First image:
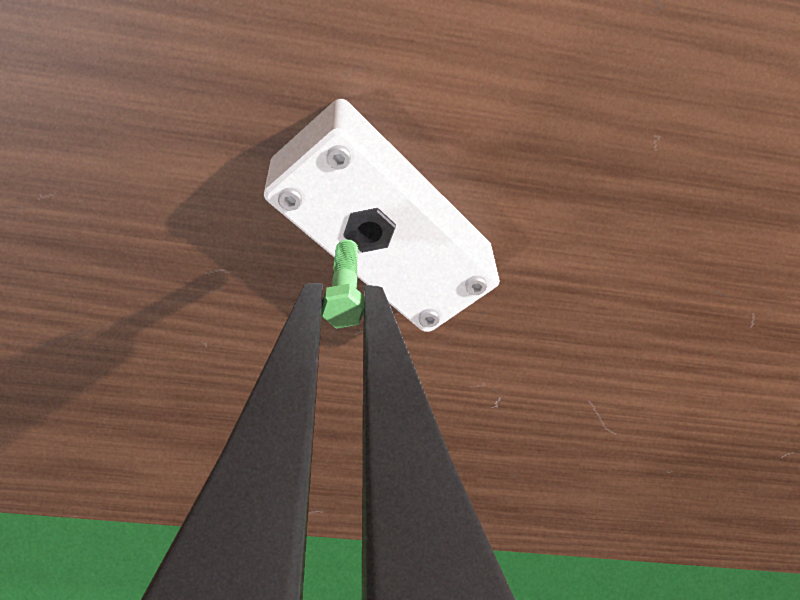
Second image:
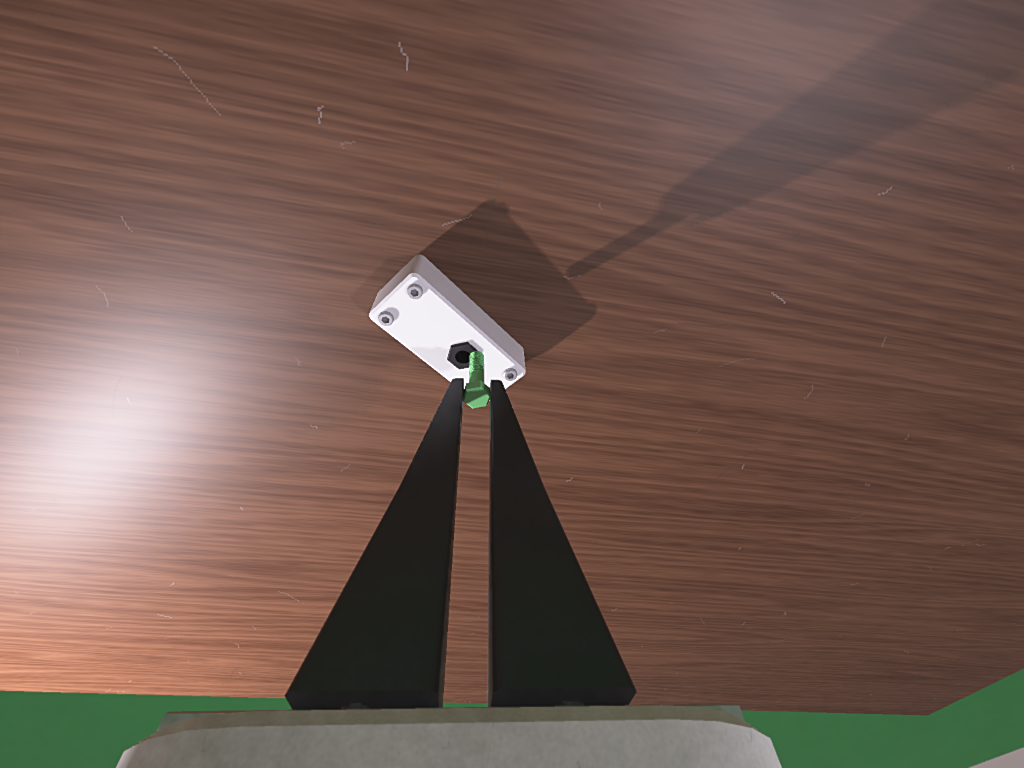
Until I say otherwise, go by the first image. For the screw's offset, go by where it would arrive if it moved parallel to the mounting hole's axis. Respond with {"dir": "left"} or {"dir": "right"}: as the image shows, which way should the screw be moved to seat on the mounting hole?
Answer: {"dir": "right"}
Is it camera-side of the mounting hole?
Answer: No.
